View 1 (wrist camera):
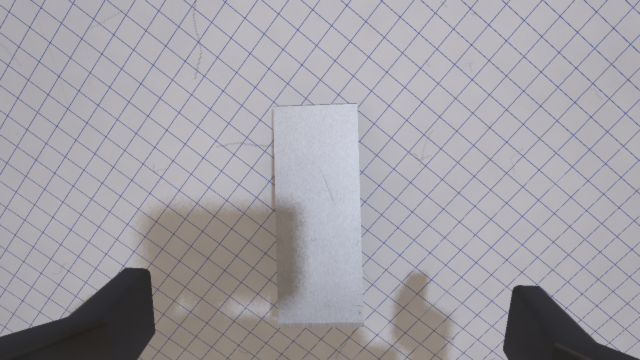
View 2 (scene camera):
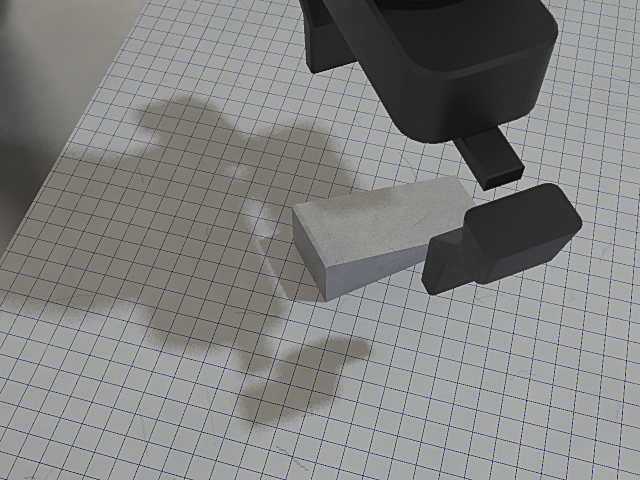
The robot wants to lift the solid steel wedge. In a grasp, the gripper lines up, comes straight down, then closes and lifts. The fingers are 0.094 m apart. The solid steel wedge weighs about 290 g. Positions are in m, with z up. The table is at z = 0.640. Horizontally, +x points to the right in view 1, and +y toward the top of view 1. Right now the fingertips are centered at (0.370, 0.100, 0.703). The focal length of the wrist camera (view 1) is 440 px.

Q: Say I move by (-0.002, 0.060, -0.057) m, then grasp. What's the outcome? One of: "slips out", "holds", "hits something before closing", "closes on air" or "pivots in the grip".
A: closes on air

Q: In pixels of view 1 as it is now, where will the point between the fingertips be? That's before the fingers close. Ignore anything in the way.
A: (325, 70)

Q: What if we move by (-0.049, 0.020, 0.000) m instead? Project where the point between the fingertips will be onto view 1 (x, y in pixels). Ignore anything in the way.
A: (136, 237)

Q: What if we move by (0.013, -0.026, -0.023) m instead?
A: (369, 343)

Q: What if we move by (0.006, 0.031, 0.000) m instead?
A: (351, 199)
